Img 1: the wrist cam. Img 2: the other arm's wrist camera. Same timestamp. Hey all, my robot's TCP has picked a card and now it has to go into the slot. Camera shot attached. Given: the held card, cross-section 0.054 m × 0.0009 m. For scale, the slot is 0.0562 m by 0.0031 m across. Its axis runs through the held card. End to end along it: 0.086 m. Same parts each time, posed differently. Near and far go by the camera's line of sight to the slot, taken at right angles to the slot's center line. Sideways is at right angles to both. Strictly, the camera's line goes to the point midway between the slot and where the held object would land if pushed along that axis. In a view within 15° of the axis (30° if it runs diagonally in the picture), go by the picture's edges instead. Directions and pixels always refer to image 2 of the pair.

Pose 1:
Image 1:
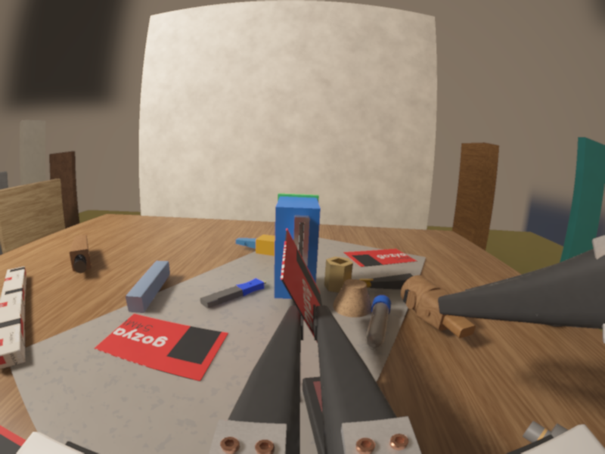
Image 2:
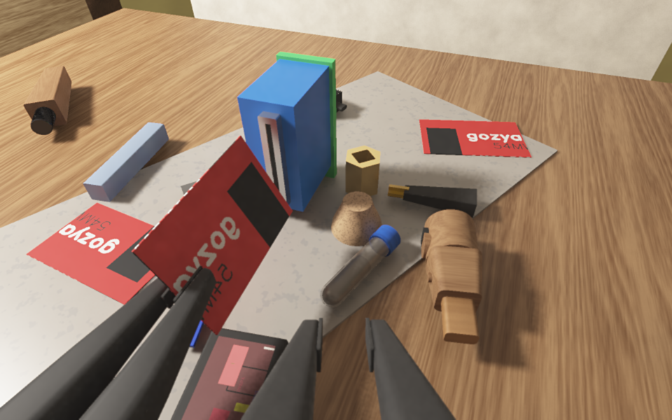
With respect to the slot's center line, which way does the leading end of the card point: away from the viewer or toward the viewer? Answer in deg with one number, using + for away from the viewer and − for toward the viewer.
0.6

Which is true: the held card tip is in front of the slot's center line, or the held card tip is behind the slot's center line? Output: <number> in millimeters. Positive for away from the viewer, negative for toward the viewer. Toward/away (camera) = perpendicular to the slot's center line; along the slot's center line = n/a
-3

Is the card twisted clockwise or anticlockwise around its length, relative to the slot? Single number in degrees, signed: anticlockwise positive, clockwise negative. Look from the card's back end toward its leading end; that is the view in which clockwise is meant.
28.1

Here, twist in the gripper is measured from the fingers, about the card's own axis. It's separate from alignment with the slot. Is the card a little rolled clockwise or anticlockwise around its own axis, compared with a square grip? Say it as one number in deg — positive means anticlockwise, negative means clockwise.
25.6

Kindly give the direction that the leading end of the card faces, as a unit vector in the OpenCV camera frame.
[0.32, -0.65, 0.69]

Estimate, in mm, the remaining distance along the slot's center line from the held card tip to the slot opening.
11 mm

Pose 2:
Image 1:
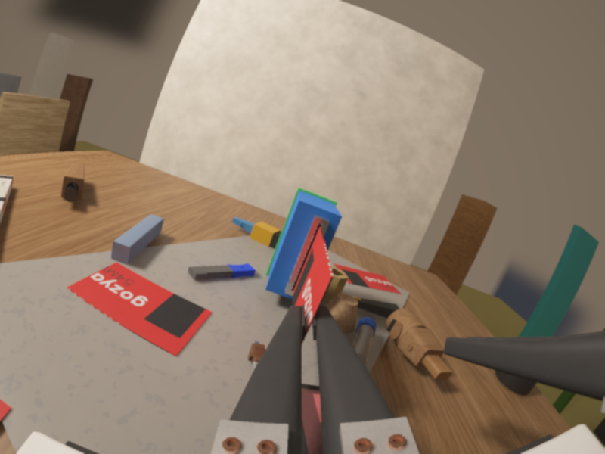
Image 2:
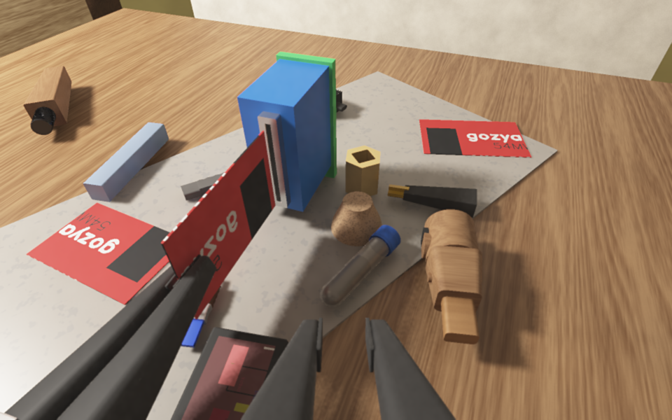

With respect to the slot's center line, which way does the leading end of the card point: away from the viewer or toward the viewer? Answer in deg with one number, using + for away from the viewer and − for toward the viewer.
-0.1

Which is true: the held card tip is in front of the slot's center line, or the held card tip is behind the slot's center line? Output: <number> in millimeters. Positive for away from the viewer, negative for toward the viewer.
0

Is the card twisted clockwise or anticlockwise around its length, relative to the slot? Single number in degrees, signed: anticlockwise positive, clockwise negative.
0.0

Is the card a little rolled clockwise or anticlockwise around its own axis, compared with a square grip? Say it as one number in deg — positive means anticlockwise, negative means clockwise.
-20.8

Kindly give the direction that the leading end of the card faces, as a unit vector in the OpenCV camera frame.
[0.34, -0.64, 0.69]

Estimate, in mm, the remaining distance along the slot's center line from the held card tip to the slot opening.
5 mm

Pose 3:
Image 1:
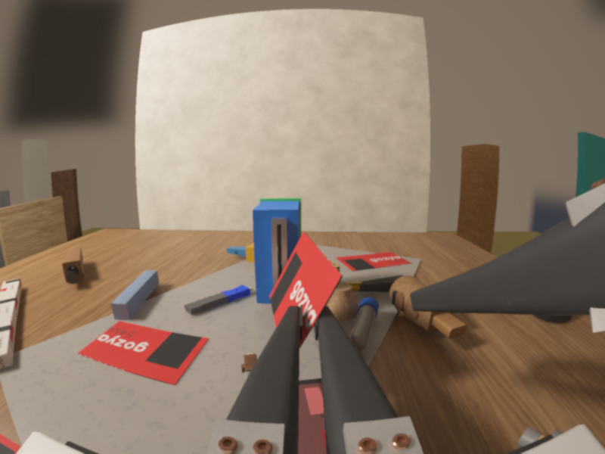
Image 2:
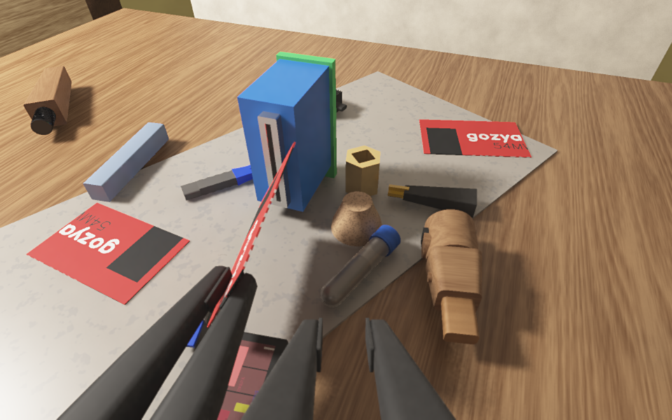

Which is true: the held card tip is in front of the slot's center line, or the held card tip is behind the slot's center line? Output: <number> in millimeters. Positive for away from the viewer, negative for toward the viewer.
-3

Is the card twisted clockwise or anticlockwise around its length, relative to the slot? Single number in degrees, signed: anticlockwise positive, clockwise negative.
-28.2

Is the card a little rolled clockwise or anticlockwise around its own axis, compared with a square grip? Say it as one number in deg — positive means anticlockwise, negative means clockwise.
-28.2

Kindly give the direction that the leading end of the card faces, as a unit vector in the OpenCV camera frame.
[0.15, -0.68, 0.72]

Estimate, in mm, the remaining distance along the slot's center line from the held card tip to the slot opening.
7 mm

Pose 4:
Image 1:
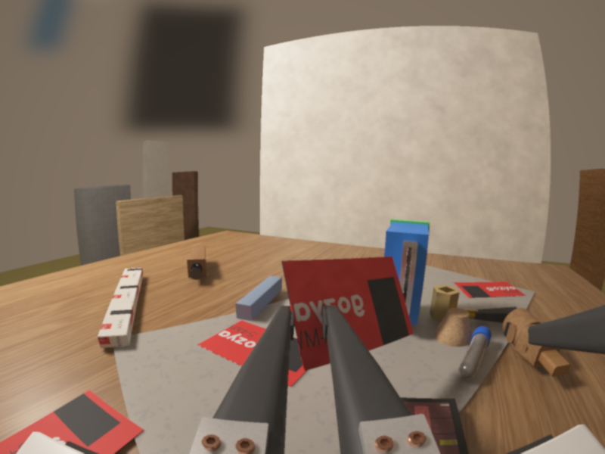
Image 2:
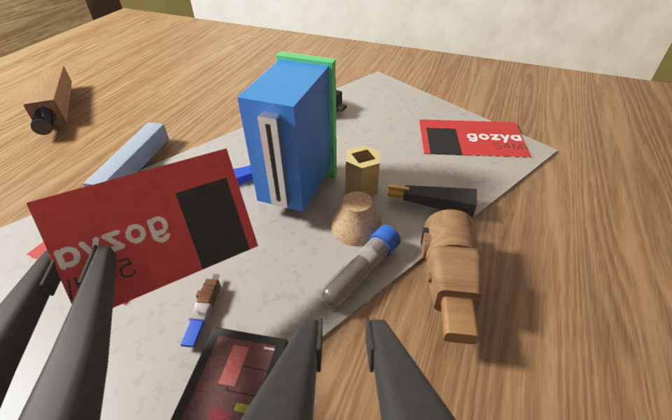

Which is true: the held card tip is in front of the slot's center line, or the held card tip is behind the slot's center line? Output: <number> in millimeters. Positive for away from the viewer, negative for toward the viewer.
-2

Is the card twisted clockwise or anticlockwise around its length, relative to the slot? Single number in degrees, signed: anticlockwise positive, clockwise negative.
30.5

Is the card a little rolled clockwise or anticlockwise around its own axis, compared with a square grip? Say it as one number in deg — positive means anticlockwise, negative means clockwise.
21.1

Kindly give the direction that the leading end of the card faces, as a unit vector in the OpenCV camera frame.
[0.79, -0.33, 0.51]

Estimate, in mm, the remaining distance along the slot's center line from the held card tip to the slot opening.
35 mm

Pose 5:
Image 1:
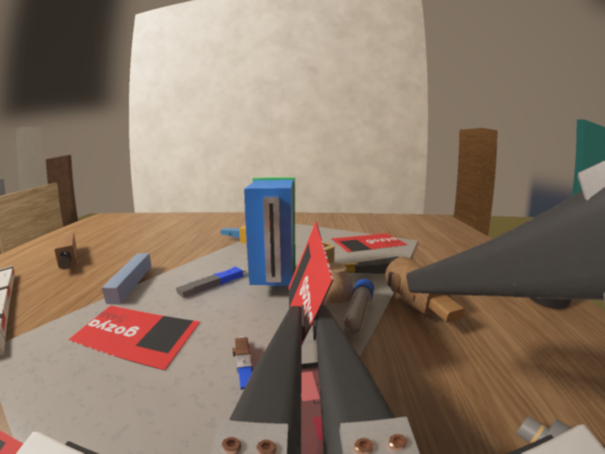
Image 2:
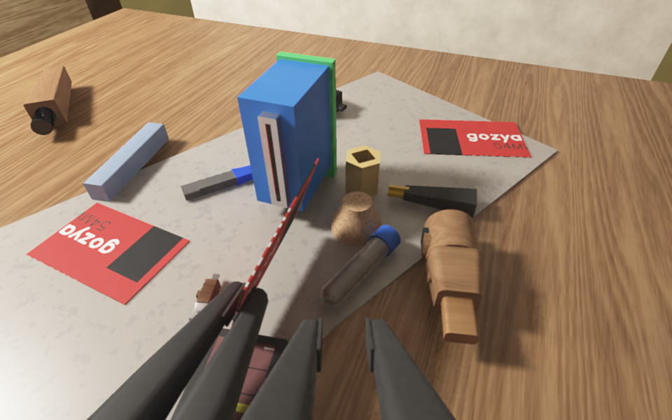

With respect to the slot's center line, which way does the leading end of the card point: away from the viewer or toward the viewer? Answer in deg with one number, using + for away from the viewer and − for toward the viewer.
-1.4

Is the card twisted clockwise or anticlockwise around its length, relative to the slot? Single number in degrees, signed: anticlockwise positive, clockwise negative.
-20.6

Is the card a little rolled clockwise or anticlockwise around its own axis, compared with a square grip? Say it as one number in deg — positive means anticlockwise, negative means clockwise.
-20.6

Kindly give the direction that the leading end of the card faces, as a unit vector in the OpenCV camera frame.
[0.31, -0.68, 0.66]

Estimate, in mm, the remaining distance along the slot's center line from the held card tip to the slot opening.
5 mm

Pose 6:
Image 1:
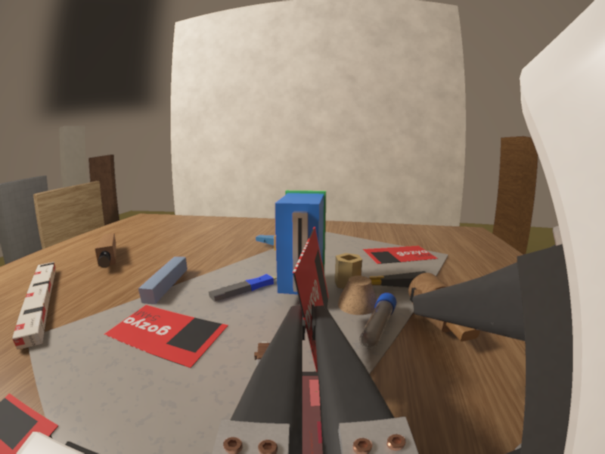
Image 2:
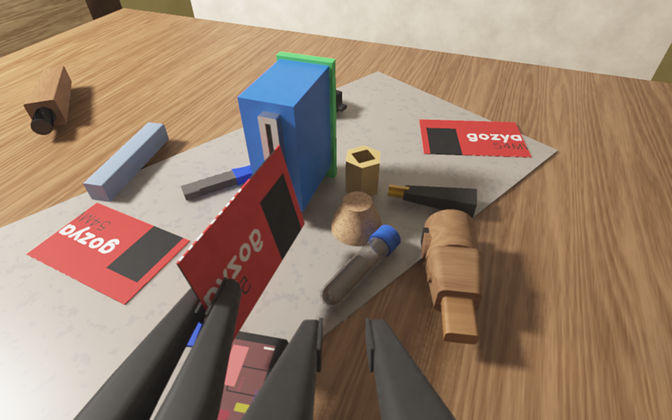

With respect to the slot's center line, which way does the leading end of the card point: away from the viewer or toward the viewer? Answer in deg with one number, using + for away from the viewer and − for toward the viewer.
1.0

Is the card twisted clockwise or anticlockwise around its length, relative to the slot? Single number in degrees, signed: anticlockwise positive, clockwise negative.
11.9

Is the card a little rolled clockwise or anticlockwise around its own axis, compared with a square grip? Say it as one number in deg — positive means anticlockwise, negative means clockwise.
11.7

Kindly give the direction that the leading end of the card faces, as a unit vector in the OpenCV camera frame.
[0.34, -0.62, 0.70]

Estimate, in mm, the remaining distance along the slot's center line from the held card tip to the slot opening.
12 mm
